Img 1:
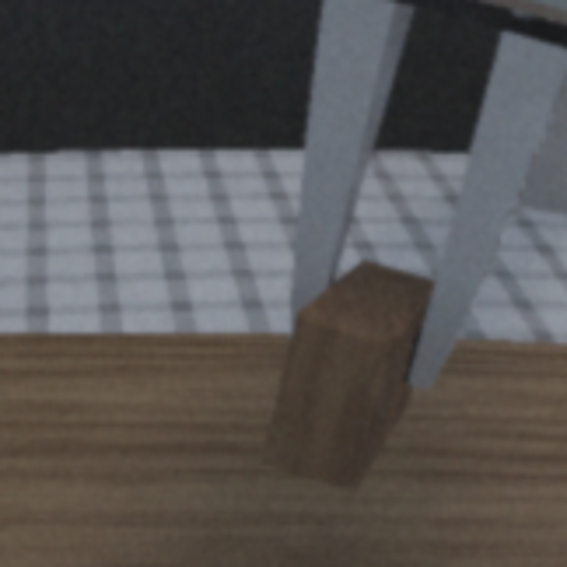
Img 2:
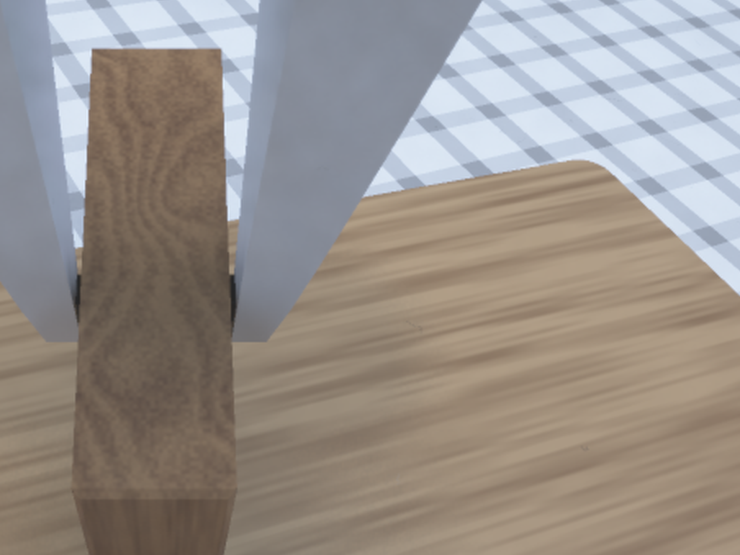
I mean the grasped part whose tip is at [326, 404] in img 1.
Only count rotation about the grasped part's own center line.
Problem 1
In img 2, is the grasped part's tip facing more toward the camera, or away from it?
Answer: away
